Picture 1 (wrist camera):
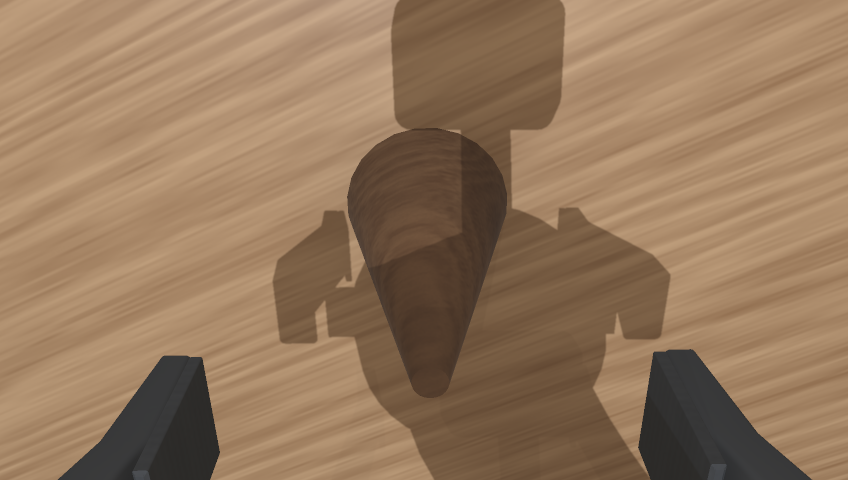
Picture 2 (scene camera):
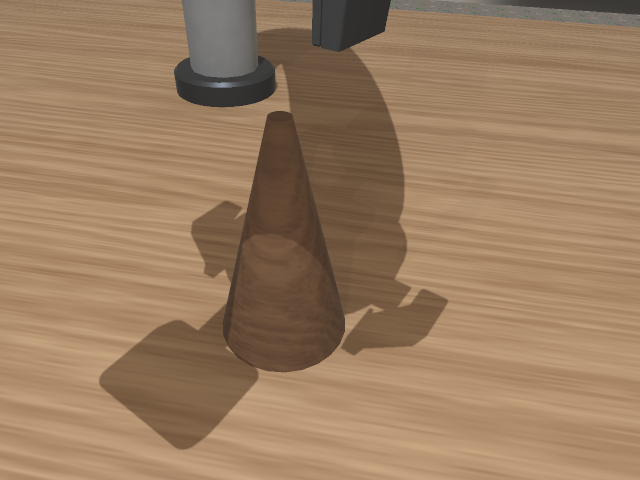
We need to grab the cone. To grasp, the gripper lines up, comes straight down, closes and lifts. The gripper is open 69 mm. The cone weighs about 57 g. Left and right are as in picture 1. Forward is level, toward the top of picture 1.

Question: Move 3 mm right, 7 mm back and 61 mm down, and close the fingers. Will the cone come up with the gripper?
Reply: No.
